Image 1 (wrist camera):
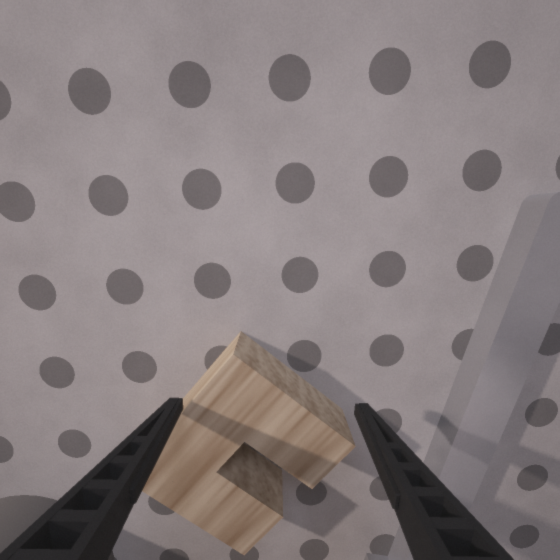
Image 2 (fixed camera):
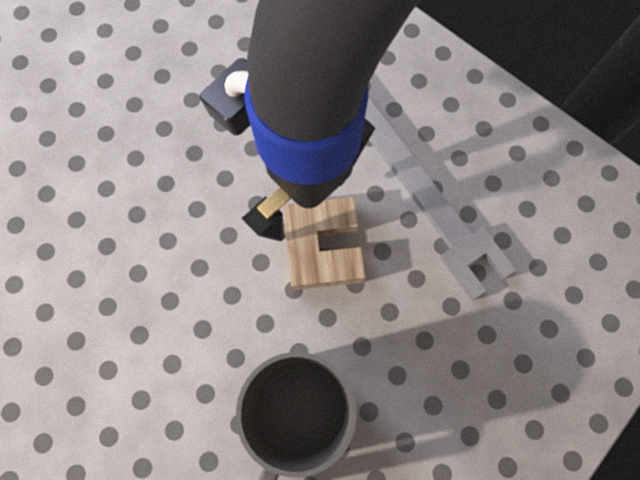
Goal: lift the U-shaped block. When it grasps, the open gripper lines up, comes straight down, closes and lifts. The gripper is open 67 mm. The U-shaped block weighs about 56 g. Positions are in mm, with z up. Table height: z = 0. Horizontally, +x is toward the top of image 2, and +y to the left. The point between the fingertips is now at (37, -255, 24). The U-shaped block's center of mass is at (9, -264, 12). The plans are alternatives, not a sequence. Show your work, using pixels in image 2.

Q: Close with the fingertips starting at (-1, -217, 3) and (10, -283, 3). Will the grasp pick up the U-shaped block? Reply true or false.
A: Open fingertips: (267, 257) and (341, 245)
Their height above the table: 3 mm
Way in: clear.
The fingers overlap it by 21 mm from their tips.
Width at the pads: 26 mm
Once gripped, the pads press on it head-on.
Weight: about 56 g
Center of mass: (320, 244), 16 mm horizontally from the middle of where it's gripped
The pads can hold that.
Answer: true

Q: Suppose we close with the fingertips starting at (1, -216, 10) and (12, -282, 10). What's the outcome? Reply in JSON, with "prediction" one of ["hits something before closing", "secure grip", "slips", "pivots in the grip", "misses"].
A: Open fingertips: (266, 253) and (341, 241)
Their height above the table: 10 mm
Way in: clear.
The fingers overlap it by 13 mm from their tips.
Width at the pads: 26 mm
Once gripped, the pads press on it head-on.
Weight: about 56 g
Center of mass: (320, 244), 16 mm horizontally from the middle of where it's gripped
The pads can hold that.
Answer: {"prediction": "secure grip"}
